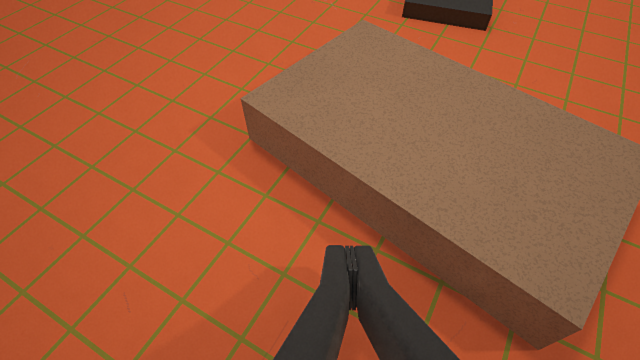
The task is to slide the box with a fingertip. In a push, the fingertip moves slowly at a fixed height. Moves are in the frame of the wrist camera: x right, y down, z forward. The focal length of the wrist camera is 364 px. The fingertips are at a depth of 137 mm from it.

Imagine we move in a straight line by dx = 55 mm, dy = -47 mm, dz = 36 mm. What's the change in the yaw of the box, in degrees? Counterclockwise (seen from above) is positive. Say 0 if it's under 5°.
22
